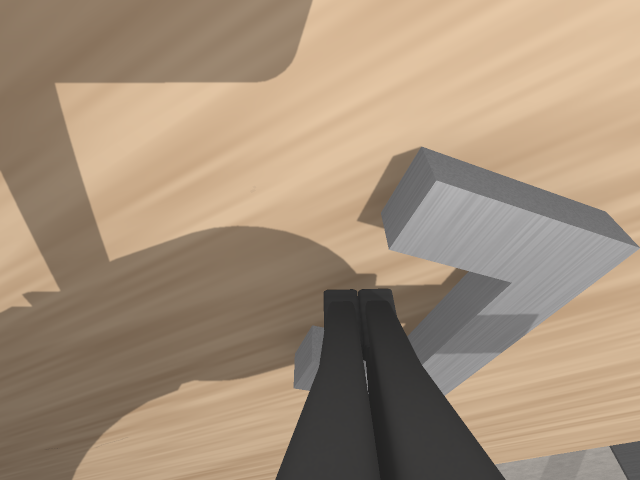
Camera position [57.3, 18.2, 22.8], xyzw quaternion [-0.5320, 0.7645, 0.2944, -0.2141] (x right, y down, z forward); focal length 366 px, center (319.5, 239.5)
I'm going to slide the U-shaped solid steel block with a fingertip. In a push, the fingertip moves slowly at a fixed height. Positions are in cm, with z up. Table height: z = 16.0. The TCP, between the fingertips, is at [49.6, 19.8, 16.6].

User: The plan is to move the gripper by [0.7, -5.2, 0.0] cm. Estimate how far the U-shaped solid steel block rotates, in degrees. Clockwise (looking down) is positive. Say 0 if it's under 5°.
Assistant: 21
